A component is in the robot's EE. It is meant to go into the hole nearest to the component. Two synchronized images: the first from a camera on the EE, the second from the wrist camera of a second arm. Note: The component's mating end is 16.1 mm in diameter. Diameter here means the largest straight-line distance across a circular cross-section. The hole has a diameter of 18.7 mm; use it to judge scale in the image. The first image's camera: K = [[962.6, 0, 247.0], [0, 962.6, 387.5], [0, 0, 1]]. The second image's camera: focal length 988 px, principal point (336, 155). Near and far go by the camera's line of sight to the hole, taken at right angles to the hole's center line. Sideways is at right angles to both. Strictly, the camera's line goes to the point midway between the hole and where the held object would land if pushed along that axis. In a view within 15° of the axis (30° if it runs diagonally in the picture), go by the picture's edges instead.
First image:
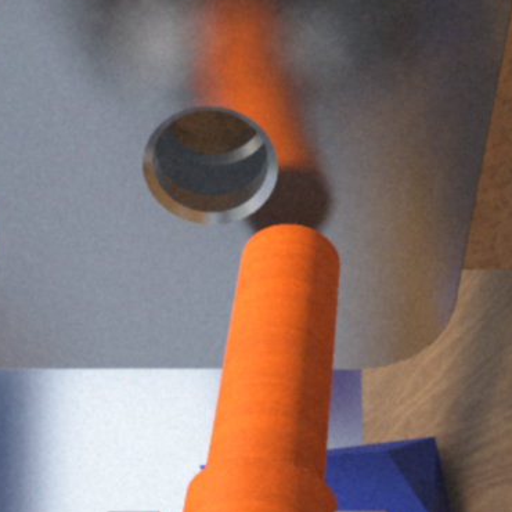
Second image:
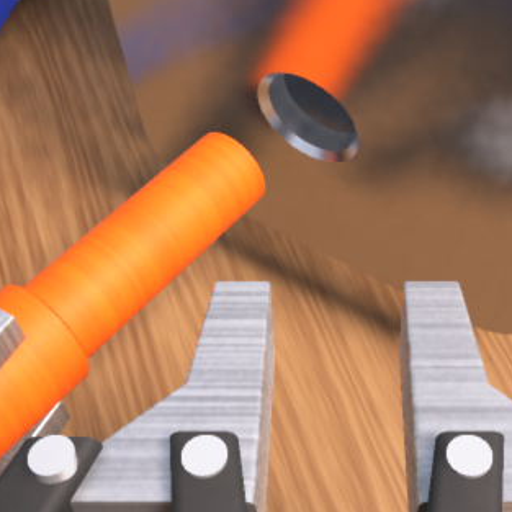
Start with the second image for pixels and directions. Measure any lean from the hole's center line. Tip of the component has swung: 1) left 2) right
2
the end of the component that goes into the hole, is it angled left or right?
right
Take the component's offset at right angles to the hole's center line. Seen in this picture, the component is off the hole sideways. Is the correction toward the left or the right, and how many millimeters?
Toward the right, 5.1 mm
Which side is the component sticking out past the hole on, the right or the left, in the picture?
left
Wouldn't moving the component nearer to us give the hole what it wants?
Yes
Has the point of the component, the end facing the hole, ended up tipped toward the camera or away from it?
Away from it
